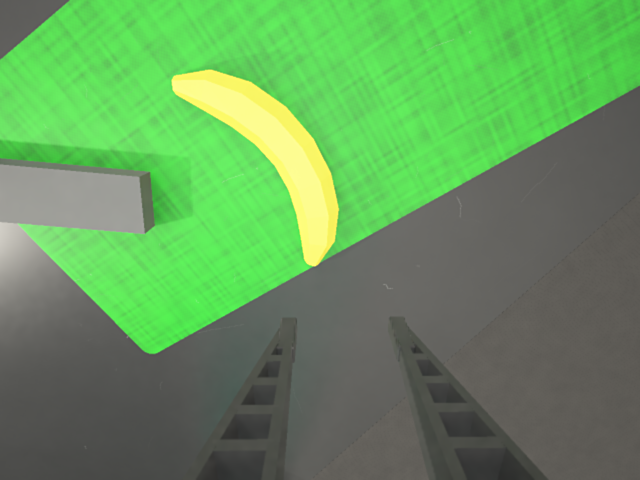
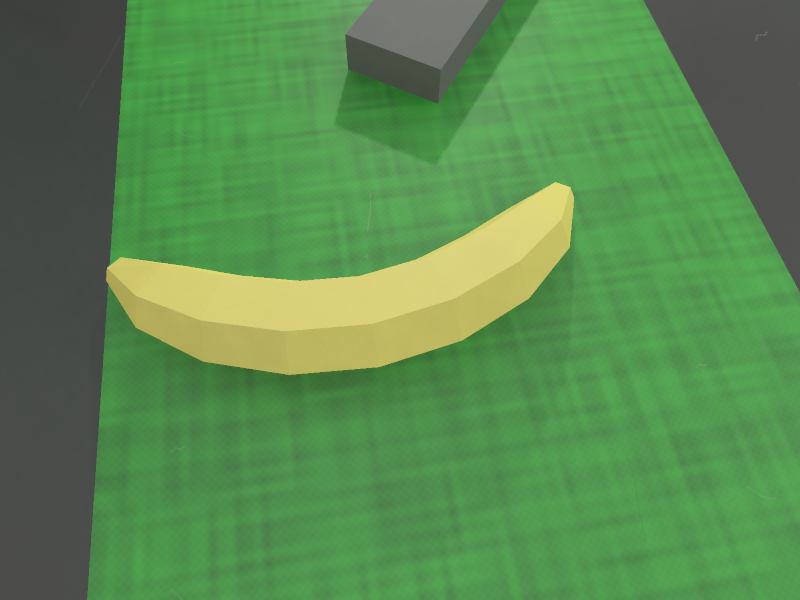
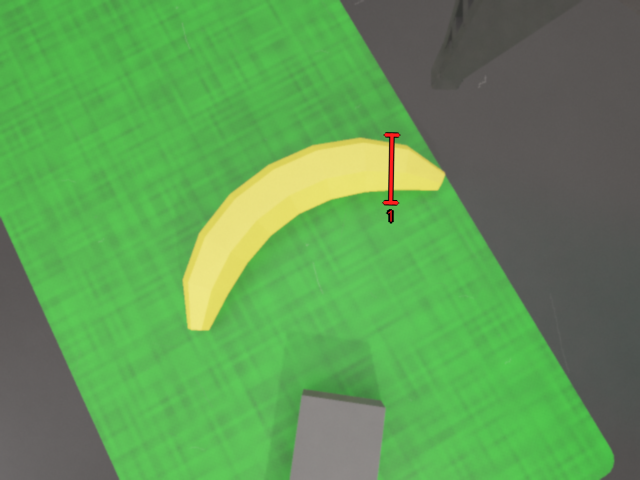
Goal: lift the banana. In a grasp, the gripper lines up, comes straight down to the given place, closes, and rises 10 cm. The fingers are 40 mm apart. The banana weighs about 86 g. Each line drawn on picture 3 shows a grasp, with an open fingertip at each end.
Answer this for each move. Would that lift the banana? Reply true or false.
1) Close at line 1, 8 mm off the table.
true
